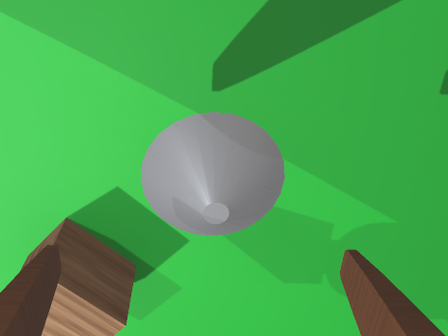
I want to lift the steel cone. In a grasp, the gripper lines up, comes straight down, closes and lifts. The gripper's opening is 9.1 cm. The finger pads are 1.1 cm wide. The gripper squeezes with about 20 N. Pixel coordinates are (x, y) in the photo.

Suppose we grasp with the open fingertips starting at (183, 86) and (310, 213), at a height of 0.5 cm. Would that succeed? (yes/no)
no
